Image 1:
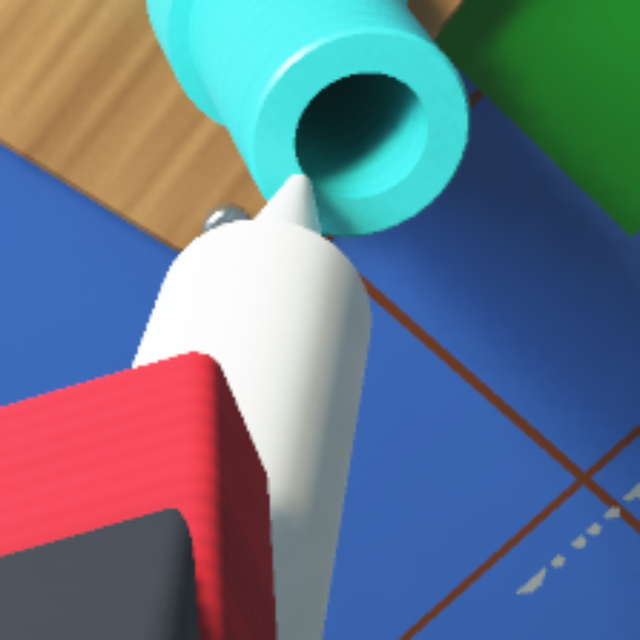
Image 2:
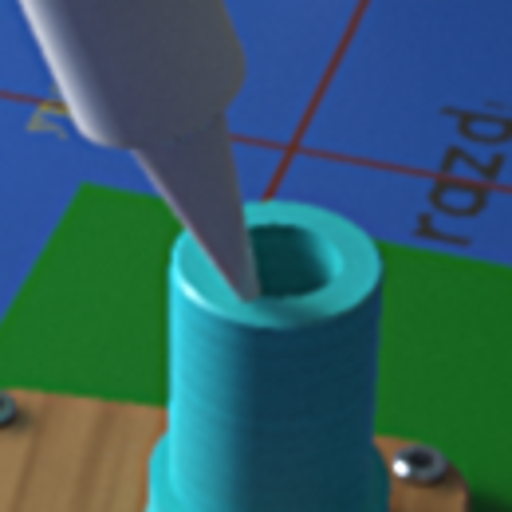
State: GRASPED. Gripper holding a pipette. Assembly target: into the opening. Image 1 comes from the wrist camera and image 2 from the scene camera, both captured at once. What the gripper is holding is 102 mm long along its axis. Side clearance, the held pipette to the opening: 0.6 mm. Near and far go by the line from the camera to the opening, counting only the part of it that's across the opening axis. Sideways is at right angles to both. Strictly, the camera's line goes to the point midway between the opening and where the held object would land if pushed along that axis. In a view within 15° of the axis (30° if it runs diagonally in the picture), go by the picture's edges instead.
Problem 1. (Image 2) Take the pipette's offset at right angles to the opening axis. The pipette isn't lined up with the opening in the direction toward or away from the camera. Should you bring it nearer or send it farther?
Farther
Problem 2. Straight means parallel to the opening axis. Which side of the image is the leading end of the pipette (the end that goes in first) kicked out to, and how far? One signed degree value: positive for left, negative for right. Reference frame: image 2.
-18°
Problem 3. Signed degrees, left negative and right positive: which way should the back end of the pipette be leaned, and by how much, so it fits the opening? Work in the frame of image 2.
+18°
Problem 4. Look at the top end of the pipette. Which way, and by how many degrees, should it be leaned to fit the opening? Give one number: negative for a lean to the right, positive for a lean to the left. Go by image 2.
-18°
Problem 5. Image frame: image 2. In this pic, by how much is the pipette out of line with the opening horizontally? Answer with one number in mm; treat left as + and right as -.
+3 mm
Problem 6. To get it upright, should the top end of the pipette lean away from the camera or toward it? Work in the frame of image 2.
away
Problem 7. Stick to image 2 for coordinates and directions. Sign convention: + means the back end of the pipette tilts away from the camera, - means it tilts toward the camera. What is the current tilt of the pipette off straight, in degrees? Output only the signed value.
-8
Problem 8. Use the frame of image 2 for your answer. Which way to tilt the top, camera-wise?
Away from the camera.
